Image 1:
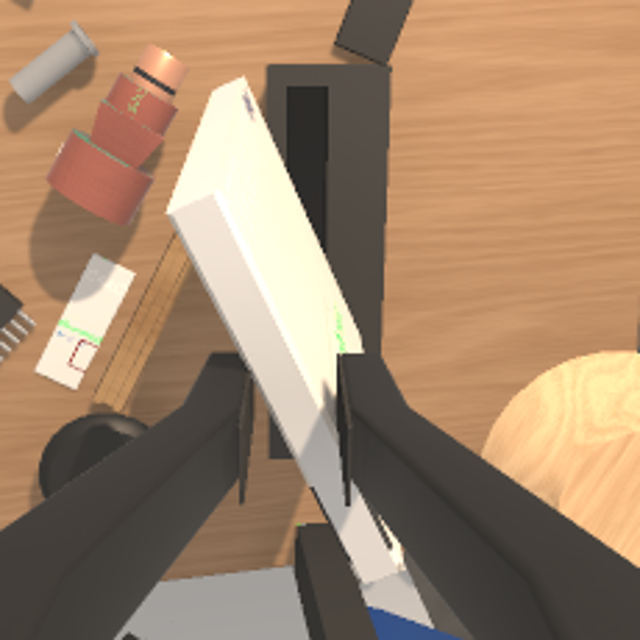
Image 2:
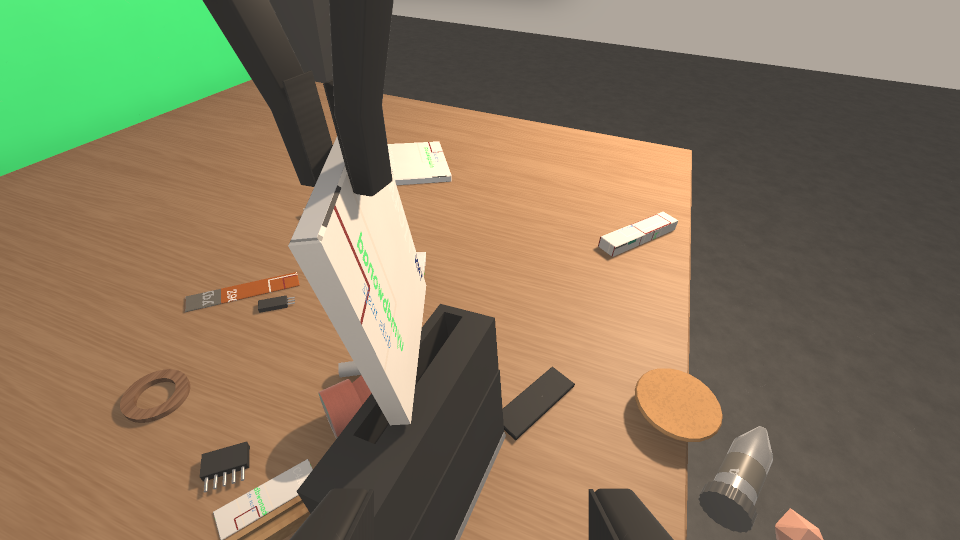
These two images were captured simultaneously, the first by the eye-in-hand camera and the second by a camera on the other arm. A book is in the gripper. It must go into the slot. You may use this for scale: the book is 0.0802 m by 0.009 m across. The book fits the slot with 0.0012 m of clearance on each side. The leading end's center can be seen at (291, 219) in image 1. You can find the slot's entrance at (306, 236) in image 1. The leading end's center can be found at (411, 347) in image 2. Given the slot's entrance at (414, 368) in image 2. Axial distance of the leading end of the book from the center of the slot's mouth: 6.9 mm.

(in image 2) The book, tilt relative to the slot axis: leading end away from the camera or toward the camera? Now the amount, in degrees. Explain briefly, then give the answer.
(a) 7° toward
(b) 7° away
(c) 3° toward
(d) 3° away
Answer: Leading end at (411, 347)
50 mm back along its center line: (383, 277)
If it were straight, that would be at (391, 265)
The difference has a component of 8.6 px toward the camera
At about 1.37 px/mm, that's 8.6 / 1.37 = 6.3 mm
Its back end leans asin(6.3 / 50) = 7° that way, so its leading end points away from the camera
Answer: b

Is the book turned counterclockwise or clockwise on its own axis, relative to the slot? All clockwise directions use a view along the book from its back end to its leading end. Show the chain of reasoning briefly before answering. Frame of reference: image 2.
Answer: Across its leading end, its midline runs from (404, 348) to (418, 347)
Matched to the slot, that would run from (404, 345) to (417, 349)
So it's rolled about 24° counterclockwise
Answer: Counterclockwise

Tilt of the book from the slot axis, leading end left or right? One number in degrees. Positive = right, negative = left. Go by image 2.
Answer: 5

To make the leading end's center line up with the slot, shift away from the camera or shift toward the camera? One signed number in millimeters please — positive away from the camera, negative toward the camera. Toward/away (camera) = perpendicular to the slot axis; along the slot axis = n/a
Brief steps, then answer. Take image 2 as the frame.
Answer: Leading end at (411, 347), slot at (414, 368)
Gap along the axis ≈ 6.9 mm
Pushed straight in, it lands at (413, 357)
Its miss has a component of 11.1 px away from the camera
Scale that way ≈ 1.5 px/mm
Offset = 11.1 / 1.5 = 7.4 mm
Answer: -7.4

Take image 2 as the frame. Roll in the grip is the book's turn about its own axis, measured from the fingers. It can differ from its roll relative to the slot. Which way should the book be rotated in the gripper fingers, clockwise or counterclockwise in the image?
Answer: Clockwise

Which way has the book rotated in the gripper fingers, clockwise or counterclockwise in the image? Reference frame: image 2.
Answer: Counterclockwise

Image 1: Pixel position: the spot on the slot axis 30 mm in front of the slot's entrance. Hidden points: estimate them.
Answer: (307, 257)

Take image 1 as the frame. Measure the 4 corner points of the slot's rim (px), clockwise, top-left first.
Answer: (286, 85), (328, 85), (324, 373), (286, 372)

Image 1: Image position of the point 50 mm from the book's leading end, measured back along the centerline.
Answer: (293, 288)

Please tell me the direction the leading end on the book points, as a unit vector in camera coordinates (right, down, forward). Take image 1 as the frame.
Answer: [0.00, -0.45, 0.89]

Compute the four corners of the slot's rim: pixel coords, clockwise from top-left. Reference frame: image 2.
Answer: (444, 311), (462, 316), (375, 444), (353, 435)

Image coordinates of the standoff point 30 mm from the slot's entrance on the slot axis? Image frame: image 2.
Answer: (404, 323)

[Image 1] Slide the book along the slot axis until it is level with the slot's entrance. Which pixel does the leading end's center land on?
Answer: (291, 216)

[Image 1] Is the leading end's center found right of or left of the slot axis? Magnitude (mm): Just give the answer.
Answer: Left, 4.4 mm

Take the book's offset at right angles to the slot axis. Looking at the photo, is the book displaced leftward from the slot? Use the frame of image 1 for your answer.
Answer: Yes

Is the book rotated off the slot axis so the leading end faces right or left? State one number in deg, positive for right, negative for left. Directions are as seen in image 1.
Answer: -1
